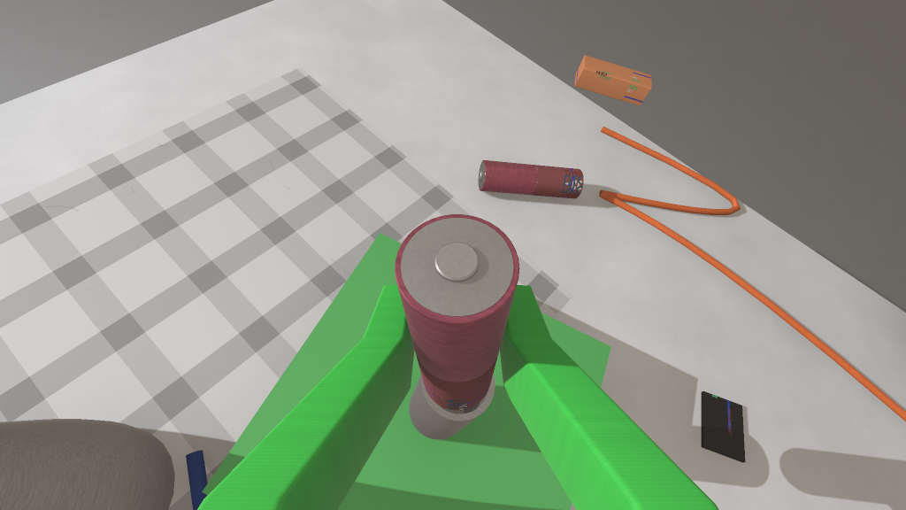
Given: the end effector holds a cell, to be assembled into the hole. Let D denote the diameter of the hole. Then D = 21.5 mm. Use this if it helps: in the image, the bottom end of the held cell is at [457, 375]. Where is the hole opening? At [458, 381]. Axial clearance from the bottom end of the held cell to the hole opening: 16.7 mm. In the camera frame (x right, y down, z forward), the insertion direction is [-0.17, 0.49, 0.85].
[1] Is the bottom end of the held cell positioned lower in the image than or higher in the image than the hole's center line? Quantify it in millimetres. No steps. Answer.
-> 2.3 mm lower

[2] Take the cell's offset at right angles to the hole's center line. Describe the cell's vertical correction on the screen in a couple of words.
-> Move it up

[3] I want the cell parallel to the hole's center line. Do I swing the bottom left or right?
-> Left

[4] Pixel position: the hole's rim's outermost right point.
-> [488, 382]

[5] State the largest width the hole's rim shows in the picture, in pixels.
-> 64

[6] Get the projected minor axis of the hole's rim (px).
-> 60

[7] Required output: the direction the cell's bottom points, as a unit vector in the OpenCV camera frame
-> [0.02, 0.51, 0.86]

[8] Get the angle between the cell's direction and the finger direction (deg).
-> 66.3

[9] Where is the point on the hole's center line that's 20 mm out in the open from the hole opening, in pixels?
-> [470, 365]

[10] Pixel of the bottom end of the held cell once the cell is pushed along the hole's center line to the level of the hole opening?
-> [448, 387]

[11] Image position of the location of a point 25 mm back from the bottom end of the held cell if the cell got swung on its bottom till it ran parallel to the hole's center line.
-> [474, 350]
